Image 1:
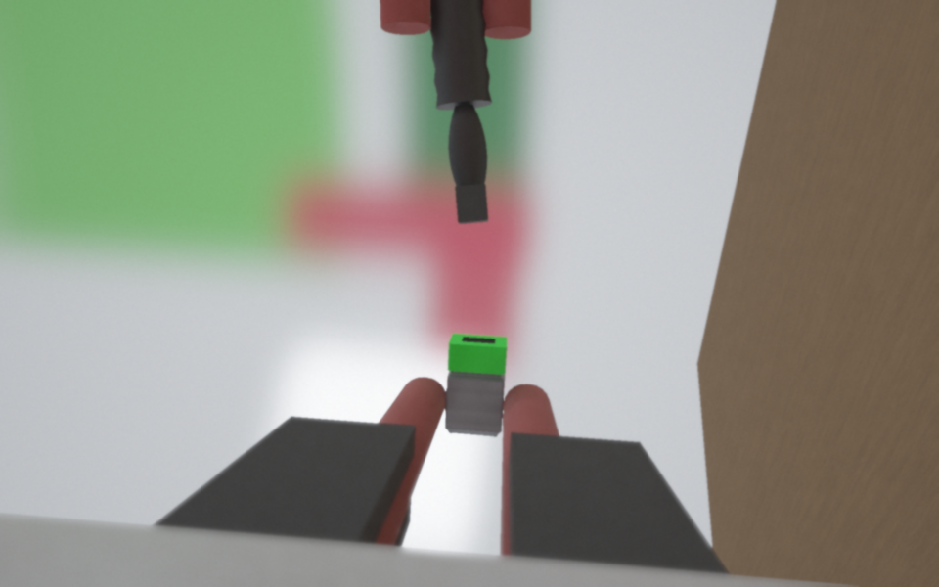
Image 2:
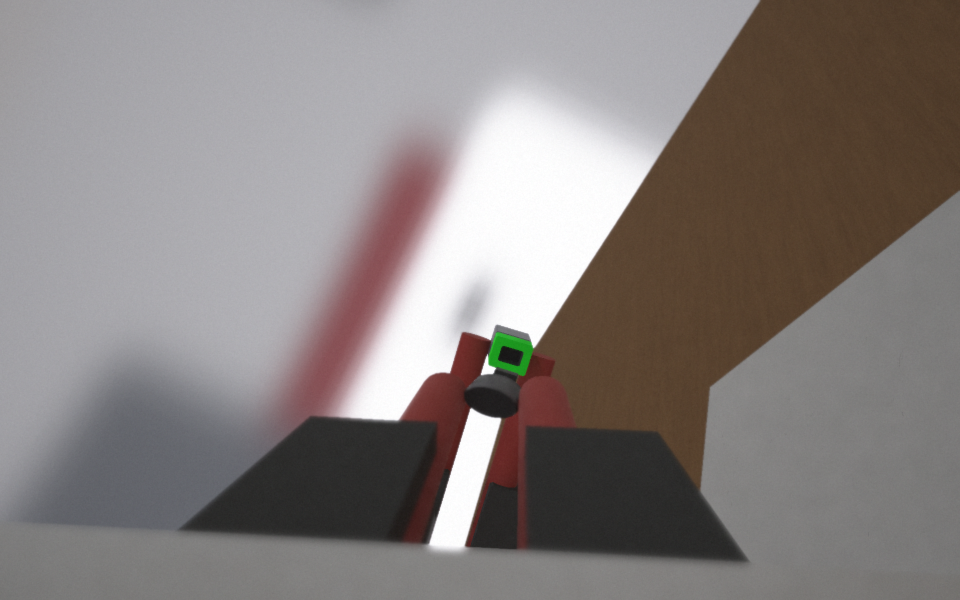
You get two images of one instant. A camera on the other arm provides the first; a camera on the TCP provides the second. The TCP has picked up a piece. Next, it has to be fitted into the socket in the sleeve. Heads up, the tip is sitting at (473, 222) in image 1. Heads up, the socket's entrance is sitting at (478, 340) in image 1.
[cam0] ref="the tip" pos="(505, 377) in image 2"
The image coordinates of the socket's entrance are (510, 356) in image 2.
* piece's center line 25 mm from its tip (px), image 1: (465, 121)
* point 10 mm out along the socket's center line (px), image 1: (481, 301)
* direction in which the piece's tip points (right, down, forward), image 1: [0.08, 1.00, 0.02]
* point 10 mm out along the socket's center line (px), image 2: (511, 363)
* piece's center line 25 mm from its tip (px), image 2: (499, 386)
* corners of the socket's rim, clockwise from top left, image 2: (502, 345), (524, 351), (519, 366), (497, 360)
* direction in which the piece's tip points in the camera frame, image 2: [0.10, 0.01, 0.99]
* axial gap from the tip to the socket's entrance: 29.9 mm
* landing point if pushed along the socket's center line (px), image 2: (502, 354)
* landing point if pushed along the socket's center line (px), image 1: (466, 339)
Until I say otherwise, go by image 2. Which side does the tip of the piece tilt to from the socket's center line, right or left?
right
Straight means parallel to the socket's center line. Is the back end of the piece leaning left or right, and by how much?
Left, 6°
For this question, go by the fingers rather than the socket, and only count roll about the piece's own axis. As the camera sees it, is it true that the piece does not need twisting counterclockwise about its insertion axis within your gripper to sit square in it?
No
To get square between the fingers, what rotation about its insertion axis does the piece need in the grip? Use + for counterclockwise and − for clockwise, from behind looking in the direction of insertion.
15°
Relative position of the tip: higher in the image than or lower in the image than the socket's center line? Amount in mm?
0.4 mm higher
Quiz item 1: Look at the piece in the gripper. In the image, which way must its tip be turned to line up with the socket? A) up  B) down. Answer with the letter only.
A
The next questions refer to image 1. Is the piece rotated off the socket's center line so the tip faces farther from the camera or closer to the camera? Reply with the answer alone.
closer
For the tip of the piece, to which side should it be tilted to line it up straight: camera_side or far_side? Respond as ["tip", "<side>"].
["tip", "far_side"]
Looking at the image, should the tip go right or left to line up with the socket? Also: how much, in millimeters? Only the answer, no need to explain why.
3.0 mm right
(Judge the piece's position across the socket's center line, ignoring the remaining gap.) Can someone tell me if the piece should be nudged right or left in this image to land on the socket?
It should be nudged right.
